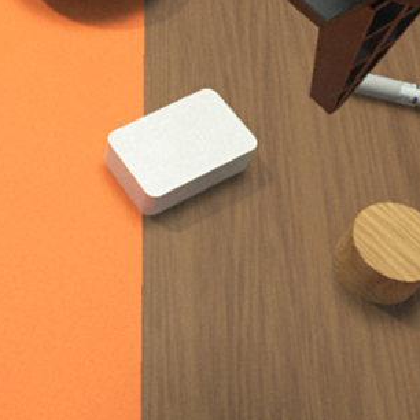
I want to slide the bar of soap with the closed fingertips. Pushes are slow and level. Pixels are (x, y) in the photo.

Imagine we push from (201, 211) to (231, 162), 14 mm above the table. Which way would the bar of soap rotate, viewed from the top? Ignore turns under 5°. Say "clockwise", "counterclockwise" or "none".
counterclockwise
